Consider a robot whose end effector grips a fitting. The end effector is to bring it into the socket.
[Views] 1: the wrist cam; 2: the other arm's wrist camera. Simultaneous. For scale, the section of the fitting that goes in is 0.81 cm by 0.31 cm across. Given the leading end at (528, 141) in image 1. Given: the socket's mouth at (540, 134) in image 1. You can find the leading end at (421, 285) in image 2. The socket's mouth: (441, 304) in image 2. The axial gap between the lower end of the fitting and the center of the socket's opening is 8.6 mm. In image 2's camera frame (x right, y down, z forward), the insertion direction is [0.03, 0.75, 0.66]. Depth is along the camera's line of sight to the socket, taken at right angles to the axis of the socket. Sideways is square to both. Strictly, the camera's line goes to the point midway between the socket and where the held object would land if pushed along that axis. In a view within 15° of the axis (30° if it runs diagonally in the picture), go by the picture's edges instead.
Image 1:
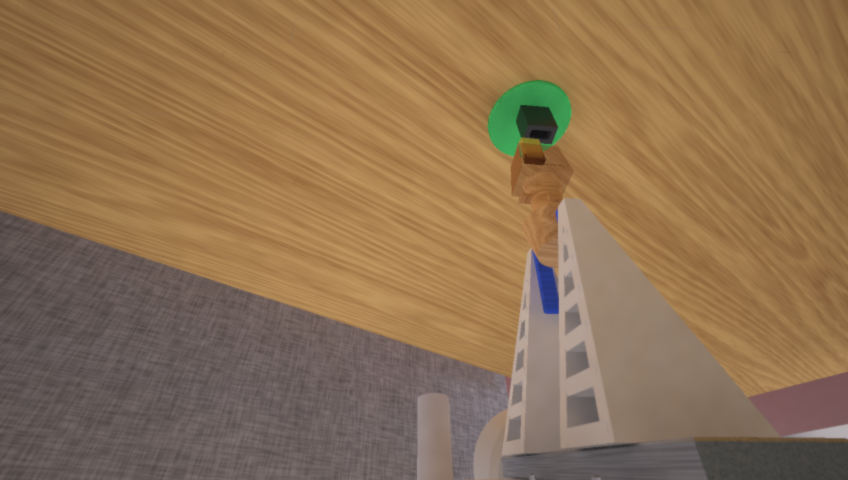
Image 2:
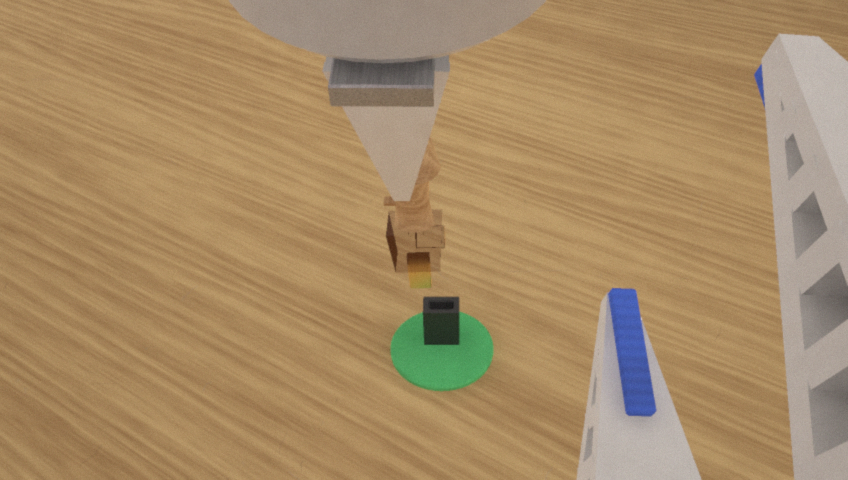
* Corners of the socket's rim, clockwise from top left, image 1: (531, 130), (551, 131), (548, 139), (529, 137)
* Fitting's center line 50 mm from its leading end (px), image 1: (553, 222)
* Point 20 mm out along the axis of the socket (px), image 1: (550, 161)
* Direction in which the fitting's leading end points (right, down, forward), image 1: [0.04, -0.73, 0.68]
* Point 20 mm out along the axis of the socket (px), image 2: (440, 265)
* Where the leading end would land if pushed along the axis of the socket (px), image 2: (421, 301)
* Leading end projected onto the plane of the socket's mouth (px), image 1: (525, 130)
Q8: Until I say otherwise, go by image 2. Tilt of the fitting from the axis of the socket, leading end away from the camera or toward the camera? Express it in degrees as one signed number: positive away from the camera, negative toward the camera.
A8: -1.5
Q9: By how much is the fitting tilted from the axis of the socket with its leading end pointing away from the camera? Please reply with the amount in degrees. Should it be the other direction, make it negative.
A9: -1.5
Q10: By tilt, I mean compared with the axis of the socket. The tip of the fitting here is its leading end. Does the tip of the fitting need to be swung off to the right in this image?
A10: No.
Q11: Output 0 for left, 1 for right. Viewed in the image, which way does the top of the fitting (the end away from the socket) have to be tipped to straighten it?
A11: 1
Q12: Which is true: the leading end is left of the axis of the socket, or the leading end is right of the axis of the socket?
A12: Left
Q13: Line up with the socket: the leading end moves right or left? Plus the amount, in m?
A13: Right, 0.0072 m
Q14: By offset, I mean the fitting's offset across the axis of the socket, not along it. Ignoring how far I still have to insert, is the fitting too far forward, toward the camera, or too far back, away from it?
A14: It's too far back.
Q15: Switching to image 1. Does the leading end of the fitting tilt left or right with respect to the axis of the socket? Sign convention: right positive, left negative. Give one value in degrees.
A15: 1.3
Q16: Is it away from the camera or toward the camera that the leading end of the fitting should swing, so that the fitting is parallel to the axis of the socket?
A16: Toward
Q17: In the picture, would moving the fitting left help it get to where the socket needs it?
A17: No
